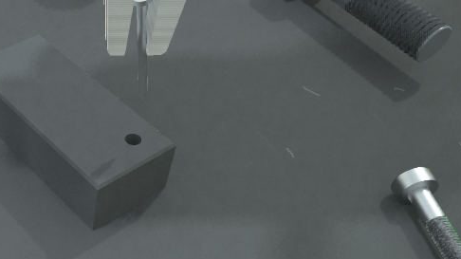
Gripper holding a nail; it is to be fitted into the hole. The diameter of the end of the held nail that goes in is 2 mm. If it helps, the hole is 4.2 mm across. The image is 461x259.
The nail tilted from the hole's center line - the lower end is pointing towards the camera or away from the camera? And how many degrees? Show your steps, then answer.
If it were straight, the nail would be seen about 52° from end-on
It's seen about 48° from end-on
Its upper end leans 52 - 48 = 4° towards the camera, so its lower end points away from the camera
So: 4 degrees away

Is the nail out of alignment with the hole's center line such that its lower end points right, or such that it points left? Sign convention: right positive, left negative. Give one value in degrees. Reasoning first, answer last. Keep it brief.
Lower end at (143, 102)
20 mm back along its center line: (141, 26)
If it were straight, that would be at (158, 22)
The difference has a component of 15.4 px left
At about 4.93 px/mm, that's 15.4 / 4.93 = 3.1 mm
Its upper end leans asin(3.1 / 20) = 9° that way, so its lower end points right
So: 9

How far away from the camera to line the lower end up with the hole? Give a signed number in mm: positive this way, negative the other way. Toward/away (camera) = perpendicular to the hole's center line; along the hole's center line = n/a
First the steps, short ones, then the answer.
Lower end at (143, 102), hole at (133, 139)
Gap along the axis ≈ 10.4 mm
Pushed straight in, it lands at (136, 136)
Its miss has a component of 3.4 px away from the camera
Scale that way ≈ 2.74 px/mm
Offset = 3.4 / 2.74 = 1.2 mm
So: -1.2

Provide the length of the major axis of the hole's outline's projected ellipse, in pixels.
17

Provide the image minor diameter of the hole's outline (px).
11

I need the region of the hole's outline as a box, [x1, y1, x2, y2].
[124, 133, 141, 145]

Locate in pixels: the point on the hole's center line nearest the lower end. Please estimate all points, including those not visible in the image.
(139, 105)

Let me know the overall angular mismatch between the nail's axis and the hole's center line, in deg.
10
